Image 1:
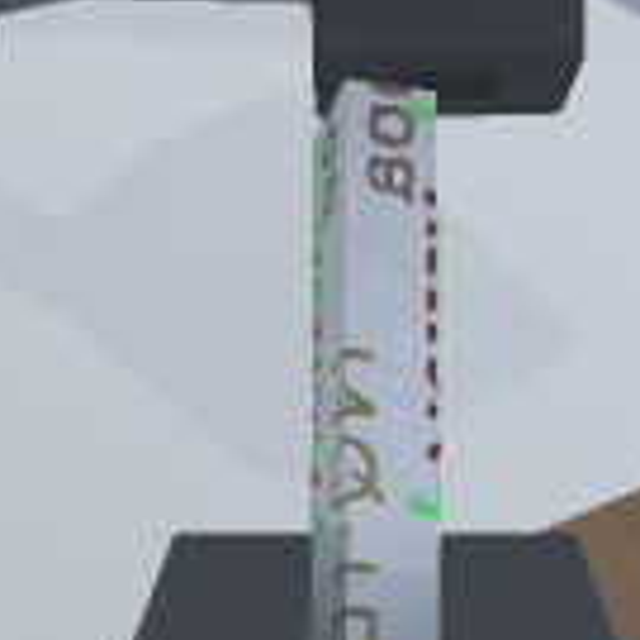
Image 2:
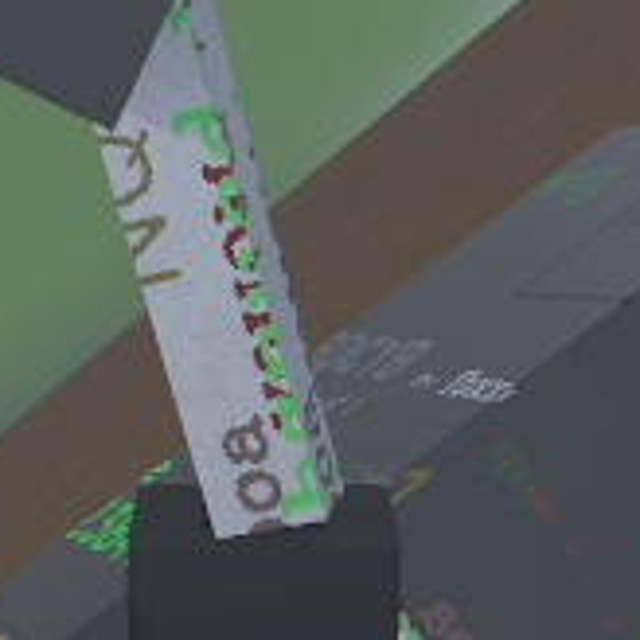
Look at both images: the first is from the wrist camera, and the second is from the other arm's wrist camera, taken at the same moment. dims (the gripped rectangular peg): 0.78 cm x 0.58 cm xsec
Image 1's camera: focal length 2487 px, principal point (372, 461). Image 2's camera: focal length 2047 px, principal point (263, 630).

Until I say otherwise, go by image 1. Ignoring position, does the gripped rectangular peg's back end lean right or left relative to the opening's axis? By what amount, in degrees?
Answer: 1° left
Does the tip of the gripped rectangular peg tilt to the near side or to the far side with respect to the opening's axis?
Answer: far side
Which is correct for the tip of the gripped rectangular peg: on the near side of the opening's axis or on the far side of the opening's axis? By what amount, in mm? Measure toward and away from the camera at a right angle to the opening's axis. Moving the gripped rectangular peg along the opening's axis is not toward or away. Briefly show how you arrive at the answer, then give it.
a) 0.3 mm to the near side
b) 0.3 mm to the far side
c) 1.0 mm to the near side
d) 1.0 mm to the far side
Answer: Image 1: tip at (374, 113), opening at (444, 86)
Image 2: tip at (280, 513), opening at (263, 515)
Let g be the gap along the axis, d the offset away from image 1's camera, and s the offset to the right in image 1
s ≈ -4.5 mm
In image 1 it looks 1.6 mm out along the axis: 0.98 g + 0.22 d = 1.6
In image 2 it looks 1.2 mm across the axis (right is positive): 1.0 d - 0.04 s = 1.2
Solving: g = 1.4 mm, d = 1.0 mm
Answer: d
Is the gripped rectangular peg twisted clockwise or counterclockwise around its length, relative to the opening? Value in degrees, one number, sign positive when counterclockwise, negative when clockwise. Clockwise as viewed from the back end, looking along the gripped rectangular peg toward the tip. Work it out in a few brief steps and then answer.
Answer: Across its tip, its midline runs from (329, 107) to (417, 119)
Matched to the opening, that would run from (328, 113) to (419, 113)
So it's rolled about 16° clockwise
Answer: -16
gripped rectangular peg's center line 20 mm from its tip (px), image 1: (374, 412)
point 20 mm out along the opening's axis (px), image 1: (453, 405)
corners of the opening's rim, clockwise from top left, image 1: (394, 71), (499, 69), (491, 99), (391, 101)
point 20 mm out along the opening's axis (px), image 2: (262, 226)
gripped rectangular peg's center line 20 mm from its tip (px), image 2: (199, 227)
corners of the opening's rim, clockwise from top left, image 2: (203, 502), (322, 502), (325, 528), (201, 528)
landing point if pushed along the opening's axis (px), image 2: (280, 533)
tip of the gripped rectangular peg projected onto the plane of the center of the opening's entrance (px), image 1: (373, 91)
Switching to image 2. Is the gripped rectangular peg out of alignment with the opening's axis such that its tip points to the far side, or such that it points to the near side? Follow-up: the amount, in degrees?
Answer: 2° to the far side
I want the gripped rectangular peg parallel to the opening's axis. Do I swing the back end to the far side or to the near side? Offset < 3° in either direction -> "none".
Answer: none
